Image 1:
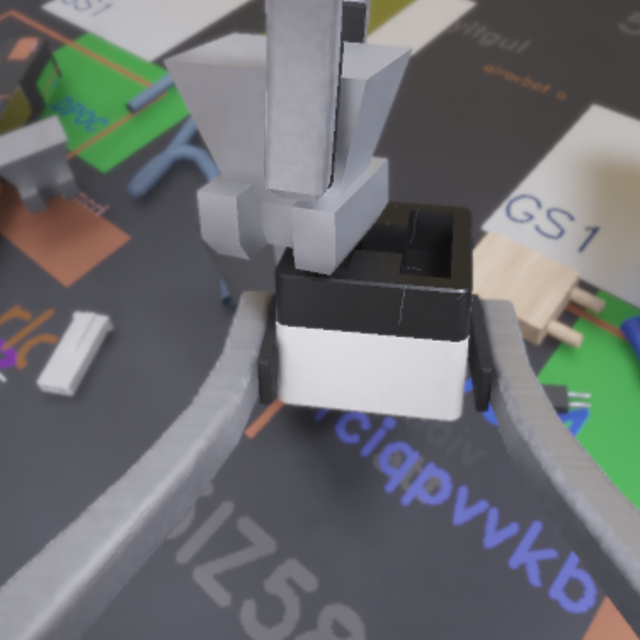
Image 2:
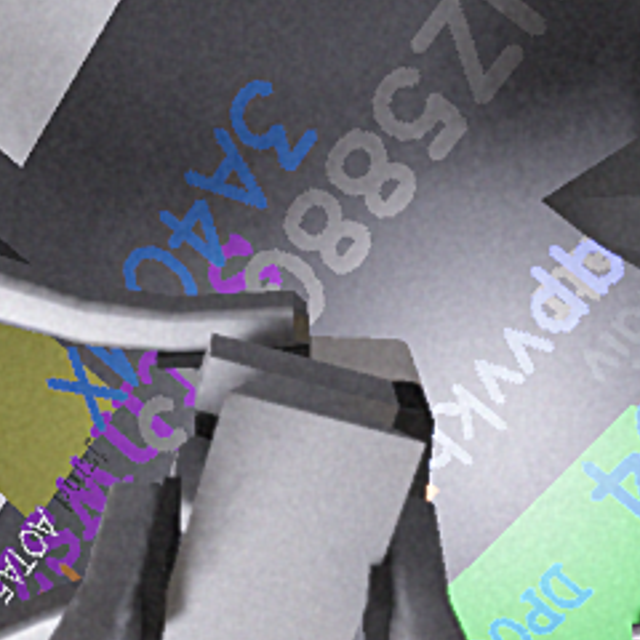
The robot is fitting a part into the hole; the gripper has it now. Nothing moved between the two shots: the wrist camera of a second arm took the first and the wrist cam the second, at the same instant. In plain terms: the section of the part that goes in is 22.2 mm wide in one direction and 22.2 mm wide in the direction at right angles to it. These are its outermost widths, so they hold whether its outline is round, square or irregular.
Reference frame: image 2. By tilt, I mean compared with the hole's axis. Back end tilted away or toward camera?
toward
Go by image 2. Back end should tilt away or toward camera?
away
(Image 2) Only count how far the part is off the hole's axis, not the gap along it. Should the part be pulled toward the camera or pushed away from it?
pushed
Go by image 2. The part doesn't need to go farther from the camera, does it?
Yes, it does.
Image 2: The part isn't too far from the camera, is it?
No, it isn't.
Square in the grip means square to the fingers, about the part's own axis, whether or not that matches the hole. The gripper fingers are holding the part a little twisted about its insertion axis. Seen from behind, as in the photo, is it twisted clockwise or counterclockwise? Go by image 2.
Clockwise
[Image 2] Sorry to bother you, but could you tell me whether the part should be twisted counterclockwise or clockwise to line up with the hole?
Counterclockwise
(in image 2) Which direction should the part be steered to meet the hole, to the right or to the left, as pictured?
It should be steered to the right.
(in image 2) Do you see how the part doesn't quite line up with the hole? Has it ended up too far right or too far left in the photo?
It's ended up too far left.
